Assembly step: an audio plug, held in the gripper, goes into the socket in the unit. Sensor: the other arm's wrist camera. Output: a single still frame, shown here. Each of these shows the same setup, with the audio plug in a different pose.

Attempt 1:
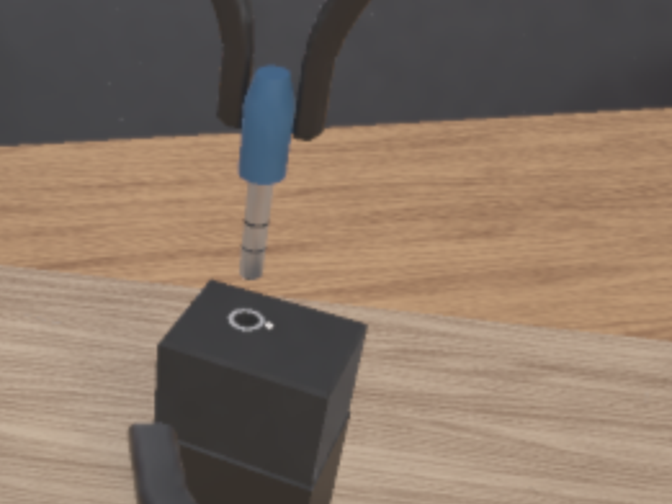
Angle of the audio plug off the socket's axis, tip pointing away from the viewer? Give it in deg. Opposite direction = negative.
1
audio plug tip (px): [250, 275]
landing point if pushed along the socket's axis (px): [246, 306]
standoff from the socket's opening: 10 mm

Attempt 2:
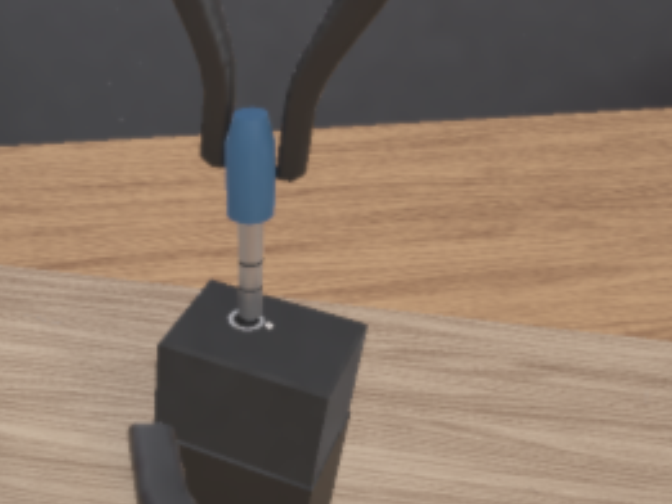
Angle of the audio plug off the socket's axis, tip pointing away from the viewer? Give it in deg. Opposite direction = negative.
-1
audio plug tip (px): [250, 315]
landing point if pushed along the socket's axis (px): [249, 321]
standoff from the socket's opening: 2 mm

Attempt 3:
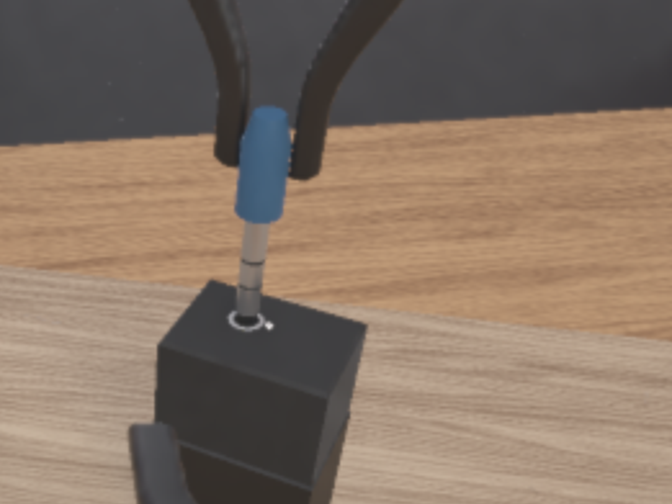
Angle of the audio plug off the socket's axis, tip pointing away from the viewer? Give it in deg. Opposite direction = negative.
0
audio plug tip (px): [246, 312]
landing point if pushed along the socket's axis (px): [245, 320]
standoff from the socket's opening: 2 mm

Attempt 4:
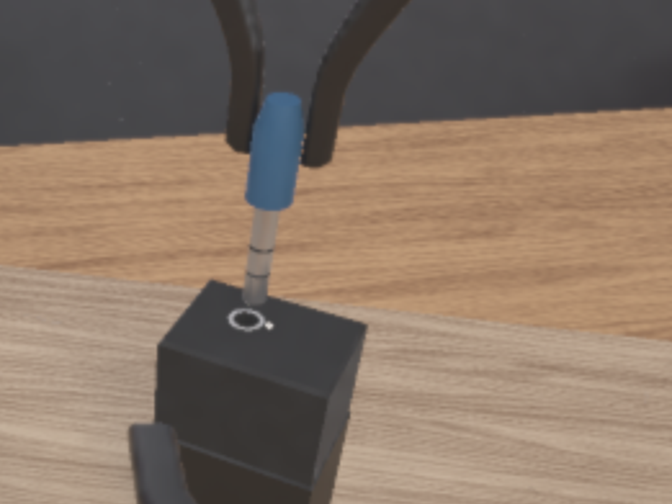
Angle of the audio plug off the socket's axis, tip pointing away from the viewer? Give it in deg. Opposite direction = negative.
0
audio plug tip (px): [253, 300]
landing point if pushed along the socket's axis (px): [251, 318]
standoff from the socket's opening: 6 mm

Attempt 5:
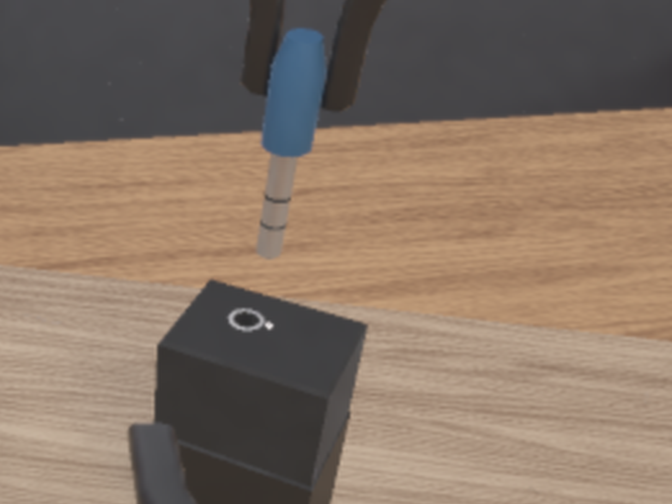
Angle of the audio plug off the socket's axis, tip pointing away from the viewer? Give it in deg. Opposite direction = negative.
3
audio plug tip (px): [267, 254]
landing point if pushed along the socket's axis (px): [258, 324]
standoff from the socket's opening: 22 mm

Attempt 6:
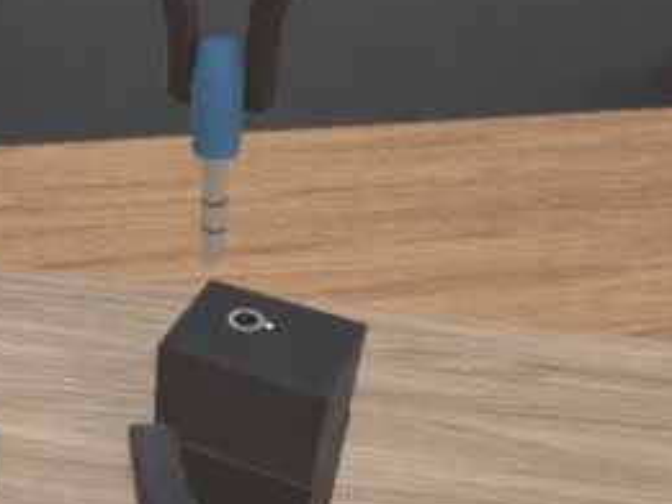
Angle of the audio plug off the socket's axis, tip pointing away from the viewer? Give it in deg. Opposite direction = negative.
-1
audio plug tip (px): [212, 258]
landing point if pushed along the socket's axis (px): [207, 311]
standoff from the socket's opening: 17 mm

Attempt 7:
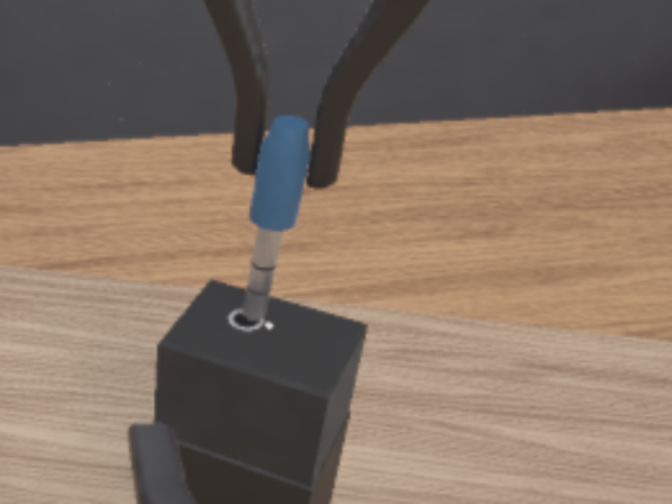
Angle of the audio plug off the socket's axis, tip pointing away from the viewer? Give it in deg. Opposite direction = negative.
1
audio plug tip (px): [253, 315]
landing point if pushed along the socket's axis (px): [253, 316]
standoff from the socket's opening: 0 mm

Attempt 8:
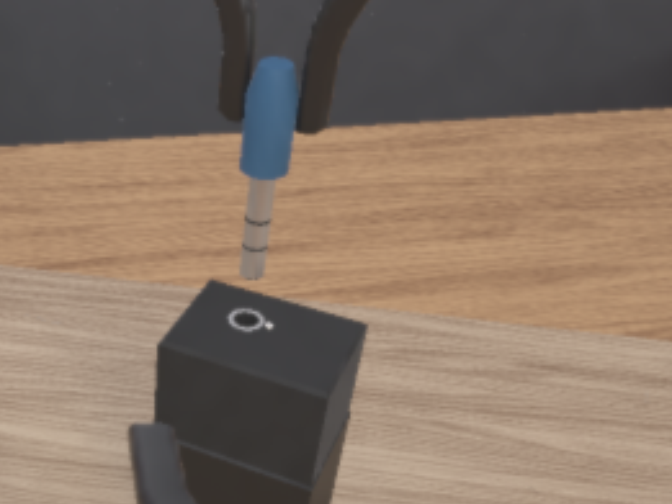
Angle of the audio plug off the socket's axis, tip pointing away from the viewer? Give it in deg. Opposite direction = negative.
0
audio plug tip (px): [251, 275]
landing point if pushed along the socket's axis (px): [246, 319]
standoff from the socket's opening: 14 mm
